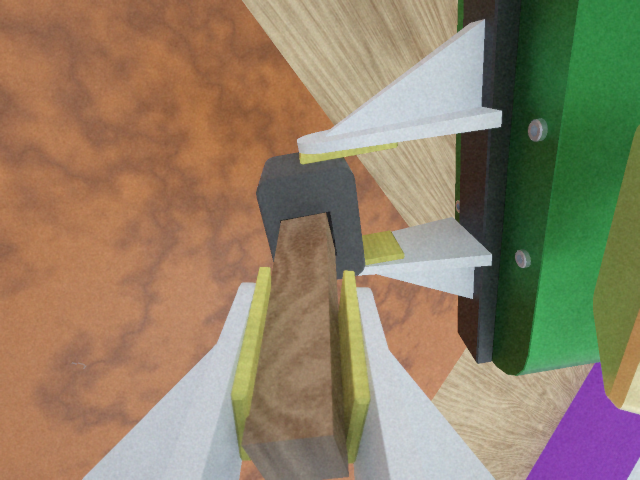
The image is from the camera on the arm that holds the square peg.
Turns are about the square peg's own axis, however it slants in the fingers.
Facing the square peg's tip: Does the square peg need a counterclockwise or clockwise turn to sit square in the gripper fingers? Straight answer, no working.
Counterclockwise

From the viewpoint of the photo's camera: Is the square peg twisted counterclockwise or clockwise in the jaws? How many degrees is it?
Counterclockwise, 16 degrees

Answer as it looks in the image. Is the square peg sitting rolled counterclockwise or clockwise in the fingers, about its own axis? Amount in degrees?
Counterclockwise, 16 degrees

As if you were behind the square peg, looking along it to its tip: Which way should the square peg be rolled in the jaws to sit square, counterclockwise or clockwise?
Clockwise
